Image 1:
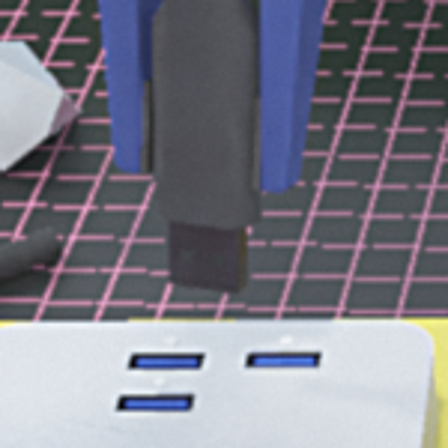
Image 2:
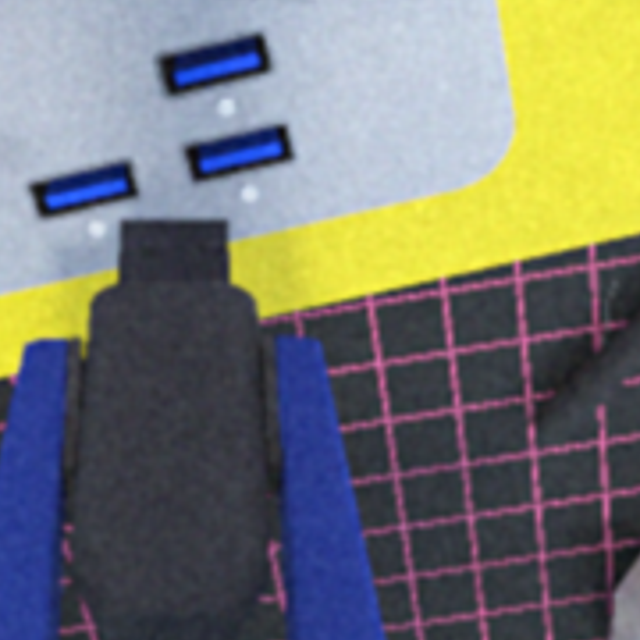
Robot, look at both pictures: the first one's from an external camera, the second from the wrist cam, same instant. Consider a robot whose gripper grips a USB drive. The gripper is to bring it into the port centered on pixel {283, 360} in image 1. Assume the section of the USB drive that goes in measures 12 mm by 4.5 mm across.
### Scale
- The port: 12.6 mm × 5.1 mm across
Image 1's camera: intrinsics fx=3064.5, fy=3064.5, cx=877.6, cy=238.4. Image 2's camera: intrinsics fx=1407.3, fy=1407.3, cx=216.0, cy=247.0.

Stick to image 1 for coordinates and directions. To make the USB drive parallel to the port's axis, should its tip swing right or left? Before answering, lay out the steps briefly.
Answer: Tip at (208, 285)
30 mm back along its center line: (208, 111)
If it were straight, that would be at (189, 127)
The difference has a component of 20.1 px right
At about 6.44 px/mm, that's 20.1 / 6.44 = 3.1 mm
Its back end leans asin(3.1 / 30) = 6° that way, so its tip points left
Answer: right
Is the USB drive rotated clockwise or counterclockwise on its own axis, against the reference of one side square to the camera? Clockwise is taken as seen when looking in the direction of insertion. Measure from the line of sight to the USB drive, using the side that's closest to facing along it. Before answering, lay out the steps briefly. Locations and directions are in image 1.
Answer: Across its tip, its midline runs from (173, 280) to (242, 291)
Square to the camera, that would run from (170, 285) to (245, 285)
So it's rolled about 23° clockwise
Answer: clockwise
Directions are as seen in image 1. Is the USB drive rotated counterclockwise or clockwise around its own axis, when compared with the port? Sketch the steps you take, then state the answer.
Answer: Across its tip, its midline runs from (173, 280) to (242, 291)
Matched to the port, that would run from (170, 283) to (245, 287)
So it's rolled about 15° clockwise
Answer: clockwise
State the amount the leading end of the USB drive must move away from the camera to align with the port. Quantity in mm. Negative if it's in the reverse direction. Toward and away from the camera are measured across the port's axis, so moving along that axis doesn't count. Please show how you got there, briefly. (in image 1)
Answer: Image 1: tip at (208, 285), port at (283, 360)
Image 2: tip at (174, 233), port at (84, 190)
Let g be the gap along the axis, d the offset away from image 1's camera, and s the offset to the right in image 1
s ≈ -10.8 mm
In image 1 it looks 13.4 mm out along the axis: 0.82 g + 0.57 d + 0.01 s = 13.4
In image 2 it looks 10.5 mm across the axis (right is positive): 0.54 d - 0.84 s = 10.5
Solving: g = 14.6 mm, d = 2.6 mm
Answer: -2.6
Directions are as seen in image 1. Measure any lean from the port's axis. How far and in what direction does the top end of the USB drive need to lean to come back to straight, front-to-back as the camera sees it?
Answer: 11° toward the camera
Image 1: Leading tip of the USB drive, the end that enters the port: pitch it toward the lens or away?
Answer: Away
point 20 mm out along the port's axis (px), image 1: (273, 259)
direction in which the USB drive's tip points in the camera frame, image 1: [-0.08, 0.93, 0.35]
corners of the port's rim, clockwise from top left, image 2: (27, 184), (128, 159), (140, 196), (40, 220)
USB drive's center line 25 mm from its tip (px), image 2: (172, 403)
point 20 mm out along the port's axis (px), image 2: (74, 275)
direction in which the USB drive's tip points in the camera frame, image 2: [-0.01, -0.67, 0.74]
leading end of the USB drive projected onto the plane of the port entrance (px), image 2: (174, 173)
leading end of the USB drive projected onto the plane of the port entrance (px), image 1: (216, 358)
